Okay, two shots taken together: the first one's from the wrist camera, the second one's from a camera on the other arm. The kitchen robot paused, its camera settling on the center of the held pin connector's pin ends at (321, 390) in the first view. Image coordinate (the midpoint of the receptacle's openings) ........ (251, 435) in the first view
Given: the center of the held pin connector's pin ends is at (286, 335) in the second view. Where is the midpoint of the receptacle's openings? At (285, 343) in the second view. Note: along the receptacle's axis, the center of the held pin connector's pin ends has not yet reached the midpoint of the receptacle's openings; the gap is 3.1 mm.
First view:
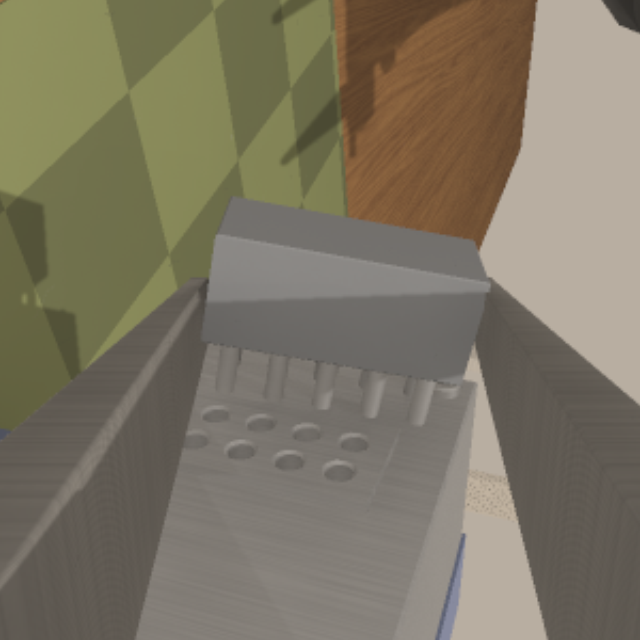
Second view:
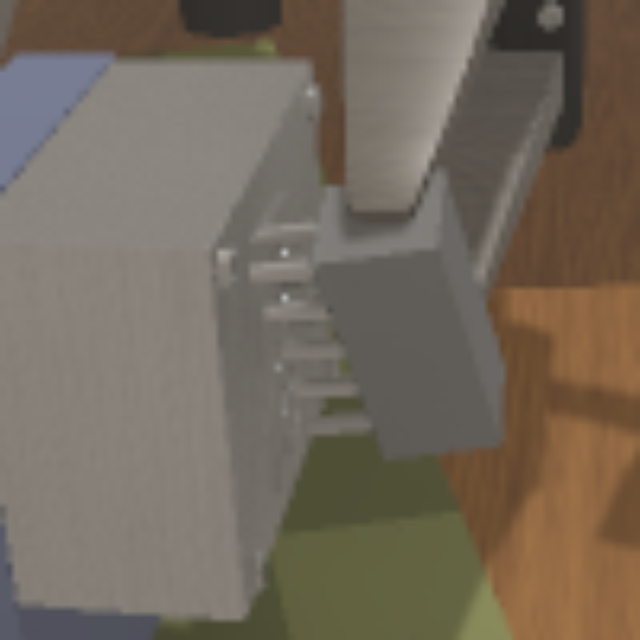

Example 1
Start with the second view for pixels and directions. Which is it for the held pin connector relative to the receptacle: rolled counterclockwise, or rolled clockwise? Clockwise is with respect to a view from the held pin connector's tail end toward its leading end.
Counterclockwise
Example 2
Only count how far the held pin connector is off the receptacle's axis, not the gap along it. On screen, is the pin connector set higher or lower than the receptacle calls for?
higher
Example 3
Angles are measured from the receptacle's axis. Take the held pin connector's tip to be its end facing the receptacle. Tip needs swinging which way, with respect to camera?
Toward the camera.
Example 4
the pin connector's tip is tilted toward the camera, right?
no
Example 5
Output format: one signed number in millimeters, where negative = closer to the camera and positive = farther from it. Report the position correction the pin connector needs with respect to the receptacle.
14
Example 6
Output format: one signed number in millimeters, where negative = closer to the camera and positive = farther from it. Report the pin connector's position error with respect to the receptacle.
-14
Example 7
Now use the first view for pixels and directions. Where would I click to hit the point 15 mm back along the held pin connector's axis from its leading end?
(338, 313)
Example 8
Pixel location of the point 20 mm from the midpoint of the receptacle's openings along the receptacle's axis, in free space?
(250, 322)
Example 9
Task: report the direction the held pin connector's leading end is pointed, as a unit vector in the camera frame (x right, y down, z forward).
[-0.19, 0.90, 0.39]
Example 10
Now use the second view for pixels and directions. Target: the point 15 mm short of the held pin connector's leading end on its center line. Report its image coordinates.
(383, 323)
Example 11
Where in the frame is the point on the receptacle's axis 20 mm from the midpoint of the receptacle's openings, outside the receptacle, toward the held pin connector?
(411, 346)
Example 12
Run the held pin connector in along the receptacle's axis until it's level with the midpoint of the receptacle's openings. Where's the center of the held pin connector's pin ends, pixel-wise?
(266, 334)
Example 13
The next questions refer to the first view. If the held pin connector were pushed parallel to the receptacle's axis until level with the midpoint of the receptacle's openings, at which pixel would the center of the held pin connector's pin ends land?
(320, 406)
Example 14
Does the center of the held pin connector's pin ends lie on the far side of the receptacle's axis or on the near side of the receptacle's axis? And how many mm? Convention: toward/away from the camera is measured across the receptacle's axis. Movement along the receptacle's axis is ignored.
9 mm to the far side
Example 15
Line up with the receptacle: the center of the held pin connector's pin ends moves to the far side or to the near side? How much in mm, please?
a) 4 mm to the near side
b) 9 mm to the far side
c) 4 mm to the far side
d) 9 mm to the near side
d
